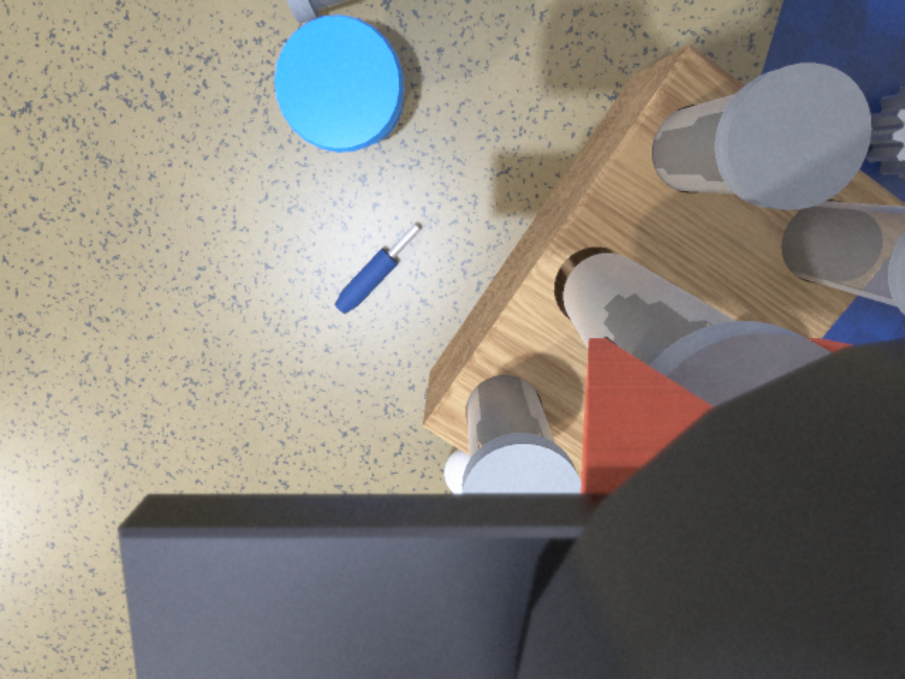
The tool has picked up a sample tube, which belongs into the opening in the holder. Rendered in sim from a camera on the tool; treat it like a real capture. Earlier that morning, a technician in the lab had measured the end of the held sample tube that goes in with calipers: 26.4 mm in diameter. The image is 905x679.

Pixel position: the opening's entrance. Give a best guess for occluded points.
(594, 287)

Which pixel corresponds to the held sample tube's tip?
(605, 294)

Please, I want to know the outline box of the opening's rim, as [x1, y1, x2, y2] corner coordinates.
[553, 246, 635, 326]

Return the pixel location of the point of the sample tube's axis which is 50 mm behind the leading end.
(640, 329)

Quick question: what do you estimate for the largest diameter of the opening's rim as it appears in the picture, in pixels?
83 px

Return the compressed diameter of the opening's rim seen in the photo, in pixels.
78 px

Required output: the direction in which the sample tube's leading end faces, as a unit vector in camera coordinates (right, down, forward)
[0.08, -0.24, 0.97]

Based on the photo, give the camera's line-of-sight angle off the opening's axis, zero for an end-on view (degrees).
15.0°

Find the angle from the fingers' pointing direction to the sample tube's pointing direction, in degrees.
4.7°

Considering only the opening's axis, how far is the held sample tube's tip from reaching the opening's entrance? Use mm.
Hard to tell from nearly end-on: roughly 0 to 24 mm. A side view would settle it.

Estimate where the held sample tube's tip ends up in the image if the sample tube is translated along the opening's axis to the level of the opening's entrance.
(594, 285)

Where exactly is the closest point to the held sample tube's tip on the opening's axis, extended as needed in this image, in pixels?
(605, 296)

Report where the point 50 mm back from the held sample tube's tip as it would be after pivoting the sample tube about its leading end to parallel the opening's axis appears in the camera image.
(650, 330)
